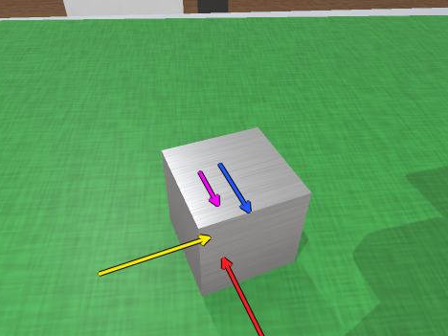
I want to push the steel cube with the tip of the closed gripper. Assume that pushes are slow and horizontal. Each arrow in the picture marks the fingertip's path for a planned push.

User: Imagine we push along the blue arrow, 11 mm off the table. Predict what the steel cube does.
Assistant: It slides, and turns clockwise by about 35° (seen from above).
